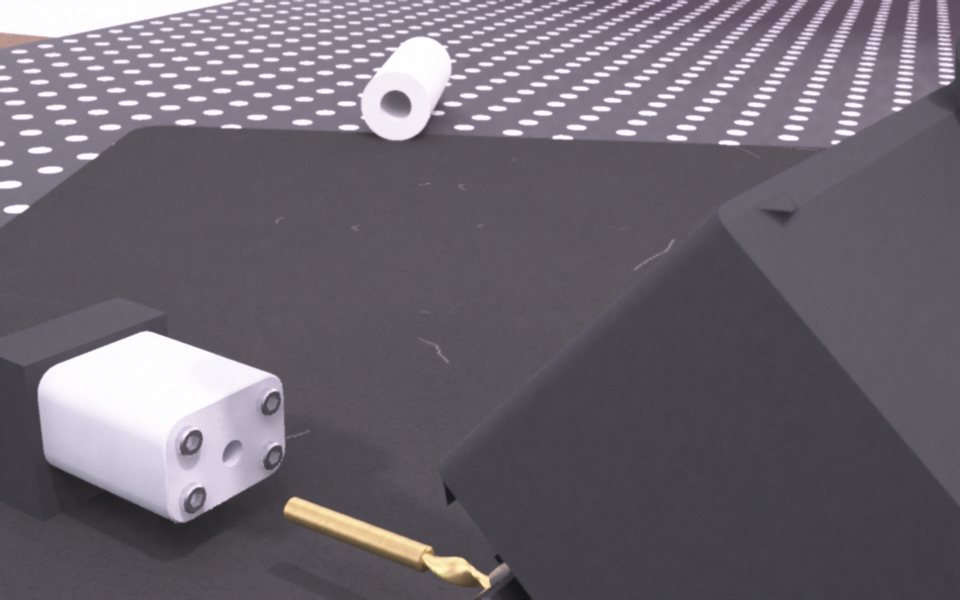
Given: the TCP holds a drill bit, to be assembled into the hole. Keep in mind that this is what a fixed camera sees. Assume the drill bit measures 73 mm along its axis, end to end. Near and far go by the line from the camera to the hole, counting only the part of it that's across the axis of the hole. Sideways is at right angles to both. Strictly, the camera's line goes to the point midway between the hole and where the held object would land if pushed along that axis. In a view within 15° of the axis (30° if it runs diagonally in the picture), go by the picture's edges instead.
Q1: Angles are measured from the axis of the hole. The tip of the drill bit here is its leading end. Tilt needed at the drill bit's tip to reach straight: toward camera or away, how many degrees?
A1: Toward, 2°
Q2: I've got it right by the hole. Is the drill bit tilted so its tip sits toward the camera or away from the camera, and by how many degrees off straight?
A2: Tip away from the camera, 2°
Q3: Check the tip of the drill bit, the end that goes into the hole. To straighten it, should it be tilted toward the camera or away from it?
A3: Toward the camera
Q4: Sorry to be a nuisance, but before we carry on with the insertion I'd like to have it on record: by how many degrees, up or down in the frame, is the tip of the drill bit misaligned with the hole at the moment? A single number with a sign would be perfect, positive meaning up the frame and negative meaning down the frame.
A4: -2°
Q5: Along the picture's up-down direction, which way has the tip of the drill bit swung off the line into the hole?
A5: Downward
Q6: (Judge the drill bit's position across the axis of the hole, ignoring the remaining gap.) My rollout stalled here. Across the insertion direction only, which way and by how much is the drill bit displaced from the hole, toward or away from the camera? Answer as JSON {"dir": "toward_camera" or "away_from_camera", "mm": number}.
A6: {"dir": "toward_camera", "mm": 2}
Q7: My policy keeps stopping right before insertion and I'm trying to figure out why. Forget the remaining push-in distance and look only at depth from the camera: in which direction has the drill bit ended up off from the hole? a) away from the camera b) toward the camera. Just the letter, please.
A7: b
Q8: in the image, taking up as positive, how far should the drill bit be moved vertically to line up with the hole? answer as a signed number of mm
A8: +6 mm
